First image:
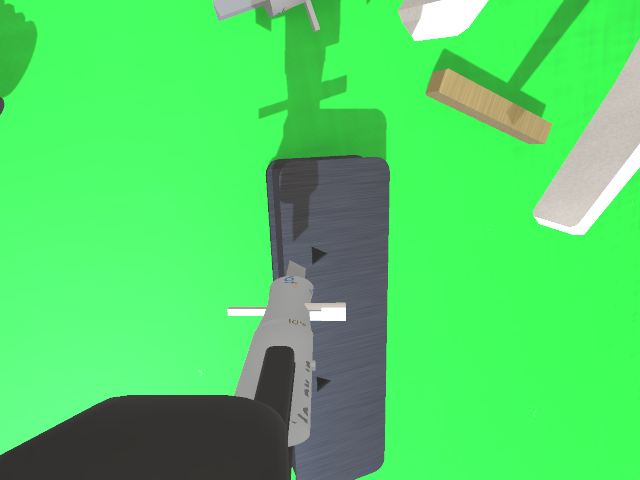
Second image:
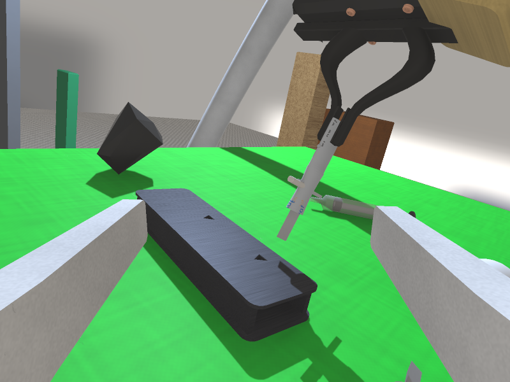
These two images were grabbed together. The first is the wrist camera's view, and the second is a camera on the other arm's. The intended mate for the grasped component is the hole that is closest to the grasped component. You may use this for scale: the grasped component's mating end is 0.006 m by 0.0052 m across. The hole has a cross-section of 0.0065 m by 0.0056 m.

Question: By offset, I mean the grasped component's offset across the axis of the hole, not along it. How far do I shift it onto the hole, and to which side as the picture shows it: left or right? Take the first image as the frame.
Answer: 11.6 mm to the right
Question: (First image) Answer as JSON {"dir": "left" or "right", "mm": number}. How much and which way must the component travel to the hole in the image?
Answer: {"dir": "right", "mm": 11.6}
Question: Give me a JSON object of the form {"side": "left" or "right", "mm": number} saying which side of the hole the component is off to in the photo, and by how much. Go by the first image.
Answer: {"side": "left", "mm": 11.6}
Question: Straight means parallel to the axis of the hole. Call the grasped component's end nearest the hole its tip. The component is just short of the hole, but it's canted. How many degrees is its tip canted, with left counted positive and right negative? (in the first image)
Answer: -21.3°
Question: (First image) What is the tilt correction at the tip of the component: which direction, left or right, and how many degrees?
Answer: Left, 21.3°
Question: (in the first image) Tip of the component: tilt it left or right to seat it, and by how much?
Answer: Left by 21.3°
